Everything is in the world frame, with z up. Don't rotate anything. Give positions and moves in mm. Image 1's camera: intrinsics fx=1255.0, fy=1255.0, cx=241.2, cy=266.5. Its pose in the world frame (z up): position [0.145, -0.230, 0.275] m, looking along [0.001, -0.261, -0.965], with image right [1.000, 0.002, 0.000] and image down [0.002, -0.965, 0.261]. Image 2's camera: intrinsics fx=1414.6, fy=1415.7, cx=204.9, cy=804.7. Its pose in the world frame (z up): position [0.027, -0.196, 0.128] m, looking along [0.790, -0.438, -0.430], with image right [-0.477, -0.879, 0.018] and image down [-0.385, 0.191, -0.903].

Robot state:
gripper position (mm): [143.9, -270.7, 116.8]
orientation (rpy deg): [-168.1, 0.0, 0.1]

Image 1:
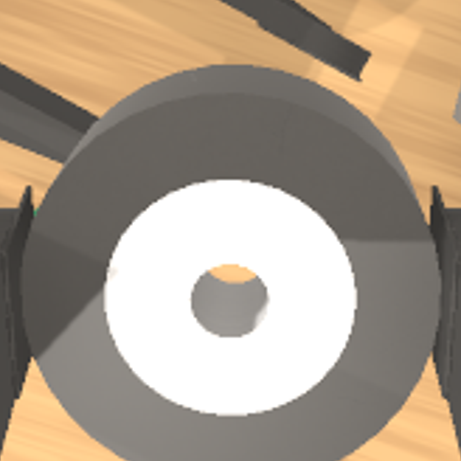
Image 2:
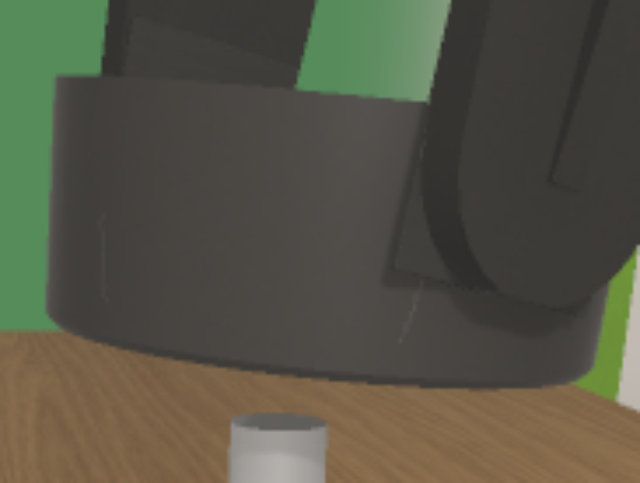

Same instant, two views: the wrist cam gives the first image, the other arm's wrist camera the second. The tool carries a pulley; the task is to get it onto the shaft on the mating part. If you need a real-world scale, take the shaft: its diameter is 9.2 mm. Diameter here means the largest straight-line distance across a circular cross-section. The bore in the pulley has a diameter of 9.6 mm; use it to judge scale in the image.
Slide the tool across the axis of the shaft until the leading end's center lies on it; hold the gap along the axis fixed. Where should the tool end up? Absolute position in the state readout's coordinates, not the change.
[143.8, -266.8, 116.8]
